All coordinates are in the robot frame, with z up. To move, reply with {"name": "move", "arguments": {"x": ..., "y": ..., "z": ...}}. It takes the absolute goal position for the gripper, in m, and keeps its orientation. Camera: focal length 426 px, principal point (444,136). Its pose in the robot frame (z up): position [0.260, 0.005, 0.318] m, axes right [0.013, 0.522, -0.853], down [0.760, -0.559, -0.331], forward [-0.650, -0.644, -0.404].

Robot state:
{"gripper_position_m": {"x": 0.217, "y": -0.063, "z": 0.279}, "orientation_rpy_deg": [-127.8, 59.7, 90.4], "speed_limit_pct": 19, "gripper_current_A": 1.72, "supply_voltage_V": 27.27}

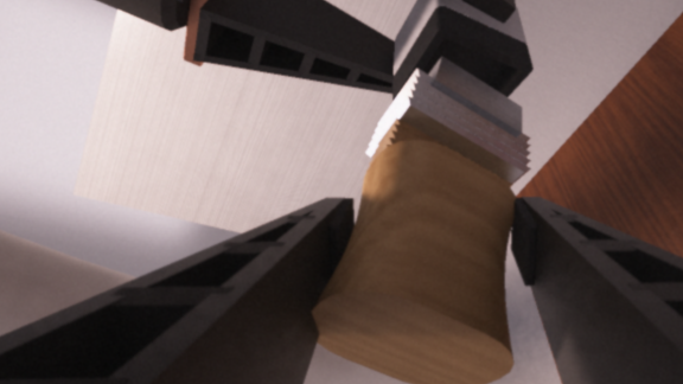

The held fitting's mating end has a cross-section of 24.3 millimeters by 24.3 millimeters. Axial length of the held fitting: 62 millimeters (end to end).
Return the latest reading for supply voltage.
27.27 V
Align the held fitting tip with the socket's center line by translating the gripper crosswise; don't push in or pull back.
{"name": "move", "arguments": {"x": 0.217, "y": -0.064, "z": 0.276}}
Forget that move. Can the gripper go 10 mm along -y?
{"name": "move", "arguments": {"x": 0.217, "y": -0.073, "z": 0.279}}
